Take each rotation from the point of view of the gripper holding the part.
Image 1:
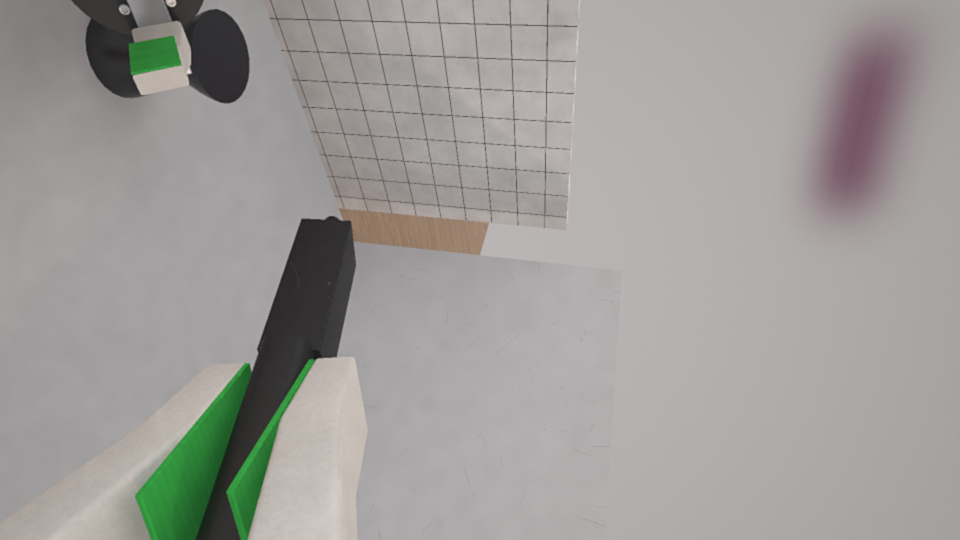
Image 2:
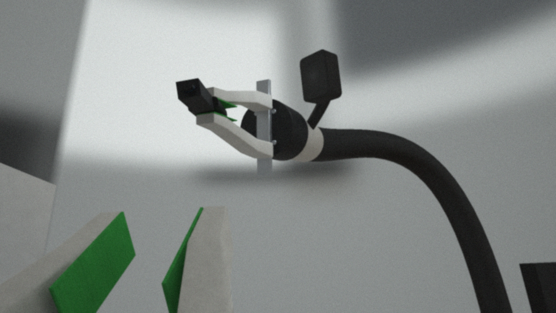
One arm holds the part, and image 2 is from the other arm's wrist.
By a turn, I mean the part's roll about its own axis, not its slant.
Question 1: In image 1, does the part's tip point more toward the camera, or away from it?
Away

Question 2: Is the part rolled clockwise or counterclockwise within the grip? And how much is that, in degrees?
9.1° clockwise
